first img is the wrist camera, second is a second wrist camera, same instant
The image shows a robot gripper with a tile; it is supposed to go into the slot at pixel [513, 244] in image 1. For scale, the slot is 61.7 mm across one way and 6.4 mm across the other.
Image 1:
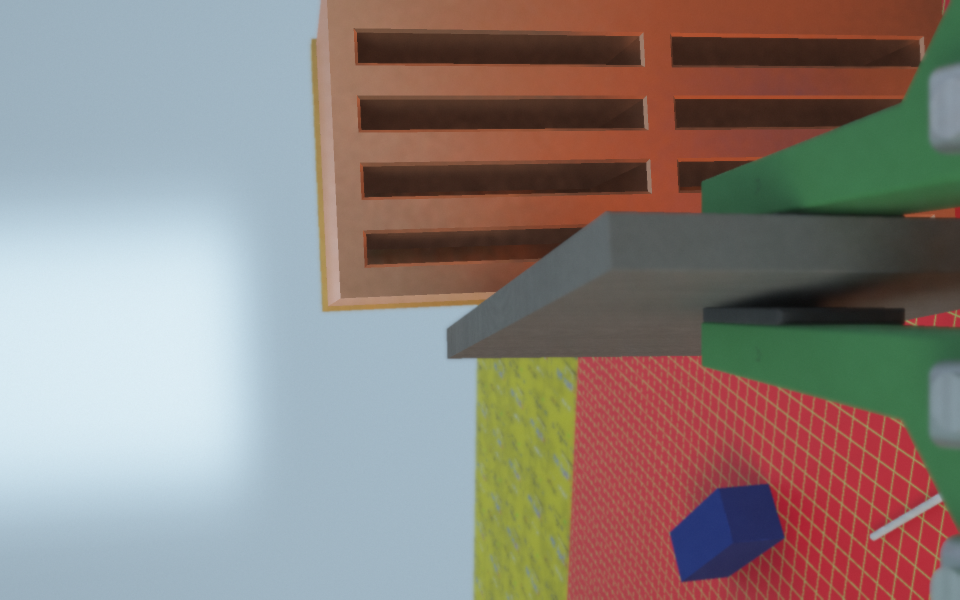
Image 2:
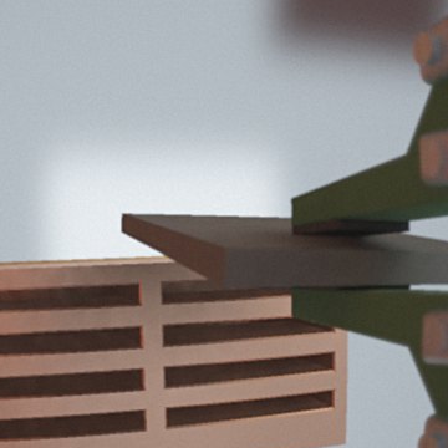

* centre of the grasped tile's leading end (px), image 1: x=593, y=342
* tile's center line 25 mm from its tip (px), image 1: x=636, y=328
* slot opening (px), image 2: x=252, y=288
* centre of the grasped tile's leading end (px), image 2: x=216, y=224
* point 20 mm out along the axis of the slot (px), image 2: x=275, y=292
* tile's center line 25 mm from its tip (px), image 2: x=243, y=230
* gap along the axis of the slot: 7.0 mm
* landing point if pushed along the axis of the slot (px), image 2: x=210, y=225
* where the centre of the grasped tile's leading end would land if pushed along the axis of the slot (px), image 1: x=583, y=342
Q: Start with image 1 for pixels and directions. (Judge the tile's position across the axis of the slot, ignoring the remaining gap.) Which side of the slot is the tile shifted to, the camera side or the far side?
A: The far side, 11.9 mm.
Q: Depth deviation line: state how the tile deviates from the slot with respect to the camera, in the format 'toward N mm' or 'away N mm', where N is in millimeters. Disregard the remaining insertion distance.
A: away 11.9 mm
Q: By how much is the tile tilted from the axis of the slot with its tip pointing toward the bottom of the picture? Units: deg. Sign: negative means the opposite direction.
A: +6
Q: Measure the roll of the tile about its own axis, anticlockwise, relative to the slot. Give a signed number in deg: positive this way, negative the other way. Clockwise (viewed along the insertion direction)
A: -2
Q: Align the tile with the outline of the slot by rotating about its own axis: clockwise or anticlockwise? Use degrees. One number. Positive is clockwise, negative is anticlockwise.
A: -2
